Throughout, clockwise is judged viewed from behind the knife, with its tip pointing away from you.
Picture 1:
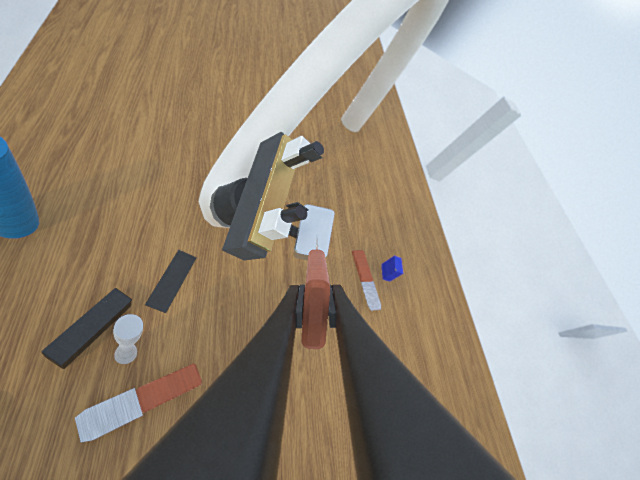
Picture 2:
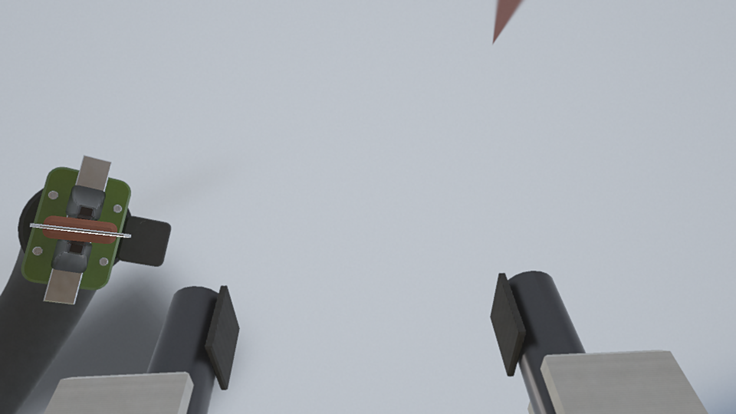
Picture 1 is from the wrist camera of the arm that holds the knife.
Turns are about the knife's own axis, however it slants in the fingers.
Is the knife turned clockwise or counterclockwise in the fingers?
clockwise

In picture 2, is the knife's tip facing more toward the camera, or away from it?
toward
